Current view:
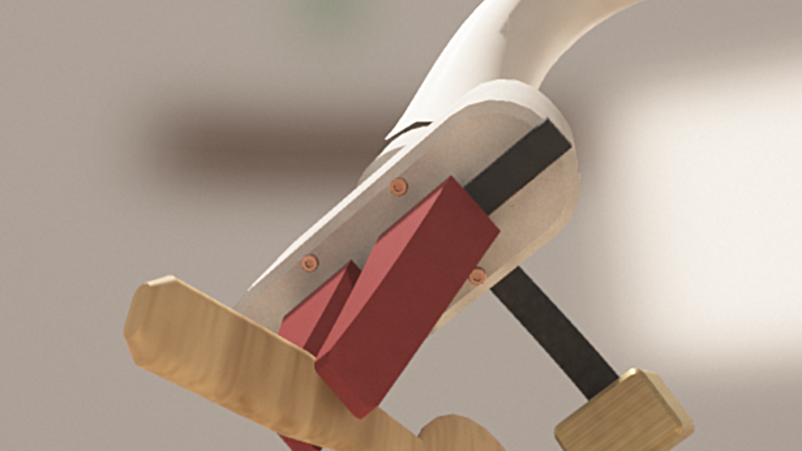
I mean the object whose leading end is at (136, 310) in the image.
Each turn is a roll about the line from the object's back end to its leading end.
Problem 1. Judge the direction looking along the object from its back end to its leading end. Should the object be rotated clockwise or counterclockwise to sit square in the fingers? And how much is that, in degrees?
Clockwise, 30°
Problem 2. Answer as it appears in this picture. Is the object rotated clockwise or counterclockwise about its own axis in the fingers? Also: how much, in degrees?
Clockwise, 30°
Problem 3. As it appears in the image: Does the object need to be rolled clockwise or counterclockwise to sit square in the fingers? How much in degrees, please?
Counterclockwise, 30°
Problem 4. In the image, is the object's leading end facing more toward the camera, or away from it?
Toward
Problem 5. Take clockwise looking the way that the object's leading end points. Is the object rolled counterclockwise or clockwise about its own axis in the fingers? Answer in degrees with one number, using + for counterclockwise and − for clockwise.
30
